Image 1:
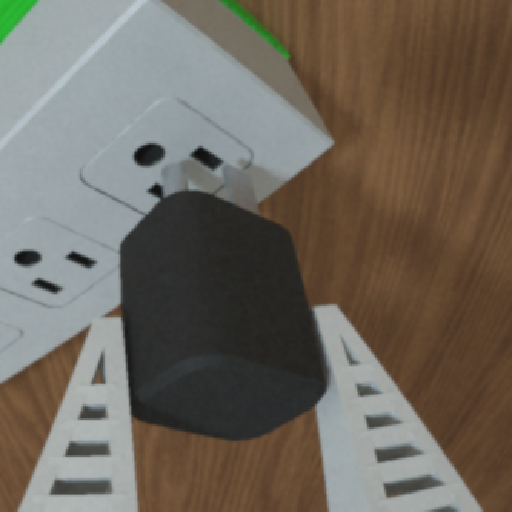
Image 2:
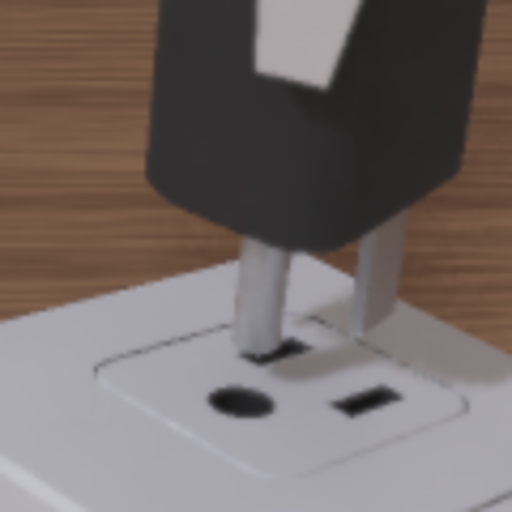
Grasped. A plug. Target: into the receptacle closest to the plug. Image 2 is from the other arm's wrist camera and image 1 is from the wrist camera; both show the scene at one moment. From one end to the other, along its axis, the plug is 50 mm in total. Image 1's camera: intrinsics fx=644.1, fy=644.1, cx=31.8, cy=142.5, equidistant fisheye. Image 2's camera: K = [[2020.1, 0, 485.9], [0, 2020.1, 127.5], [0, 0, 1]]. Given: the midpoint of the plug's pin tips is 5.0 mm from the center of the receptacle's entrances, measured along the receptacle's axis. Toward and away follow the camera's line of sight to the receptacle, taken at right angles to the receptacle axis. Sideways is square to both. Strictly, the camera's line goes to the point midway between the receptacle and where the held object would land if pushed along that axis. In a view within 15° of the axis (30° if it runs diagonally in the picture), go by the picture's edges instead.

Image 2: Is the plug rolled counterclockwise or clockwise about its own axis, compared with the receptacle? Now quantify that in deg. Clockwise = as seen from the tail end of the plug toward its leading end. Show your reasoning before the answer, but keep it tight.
Across its leading end, its midline runs from [231, 296] to [349, 347]
Matched to the receptacle, that would run from [240, 291] to [340, 352]
So it's rolled about 11° counterclockwise
=> Counterclockwise, 11 deg
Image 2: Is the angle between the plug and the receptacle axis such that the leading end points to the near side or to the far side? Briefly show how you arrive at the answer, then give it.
If it were straight, the plug would be seen about 66° from end-on
It's seen about 59° from end-on
Its tail end leans 66 - 59 = 7° to the near side, so its leading end points to the far side
=> Far side
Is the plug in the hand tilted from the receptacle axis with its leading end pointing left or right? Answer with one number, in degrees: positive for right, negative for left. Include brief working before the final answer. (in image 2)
Leading end at [289, 321]
20 mm back along its center line: [311, 140]
If it were straight, that would be at [318, 131]
The difference has a component of 5.2 px left
At about 10.52 px/mm, that's 5.2 / 10.52 = 0.5 mm
Its tail end leans asin(0.5 / 20) = 1° that way, so its leading end points right
=> 1
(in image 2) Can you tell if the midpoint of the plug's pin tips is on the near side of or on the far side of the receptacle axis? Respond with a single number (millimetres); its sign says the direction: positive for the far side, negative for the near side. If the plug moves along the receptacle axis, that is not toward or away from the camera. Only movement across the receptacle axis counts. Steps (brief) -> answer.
Image 2: leading end at [289, 321], receptacle at [284, 387]
Image 1: leading end at [196, 180], receptacle at [168, 166]
Let g be the gap along the axis, d the offset away from image 2's camera, and s the offset to the right in image 2
s ≈ -0.5 mm
In image 2 it looks 6.5 mm out along the axis: 0.9 g + 0.43 d = 6.5
In image 1 it looks 4.6 mm across the axis (right is positive): 0.96 d - 0.29 s = 4.6
Solving: g = 5.0 mm, d = 4.6 mm
=> 4.6
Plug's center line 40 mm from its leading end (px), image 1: [221, 355]
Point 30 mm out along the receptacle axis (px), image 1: [202, 286]
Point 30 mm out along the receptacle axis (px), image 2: [328, 97]
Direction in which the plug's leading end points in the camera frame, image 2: [-0.14, 0.90, 0.42]
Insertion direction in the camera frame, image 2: [-0.17, 0.94, 0.30]
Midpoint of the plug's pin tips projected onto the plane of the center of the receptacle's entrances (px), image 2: [282, 366]
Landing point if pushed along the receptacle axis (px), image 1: [191, 163]
